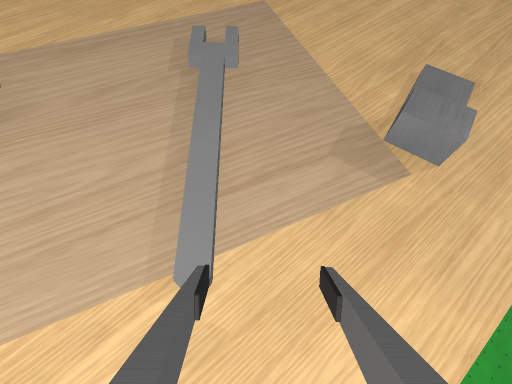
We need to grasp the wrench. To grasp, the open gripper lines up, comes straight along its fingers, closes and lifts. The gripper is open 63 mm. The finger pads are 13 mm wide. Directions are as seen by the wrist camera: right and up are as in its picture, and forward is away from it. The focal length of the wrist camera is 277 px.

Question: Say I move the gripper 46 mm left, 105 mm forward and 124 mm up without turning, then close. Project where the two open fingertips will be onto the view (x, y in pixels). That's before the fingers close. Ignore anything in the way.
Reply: [179, 111] and [246, 112]

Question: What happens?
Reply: It's held firmly, and lifts cleanly.
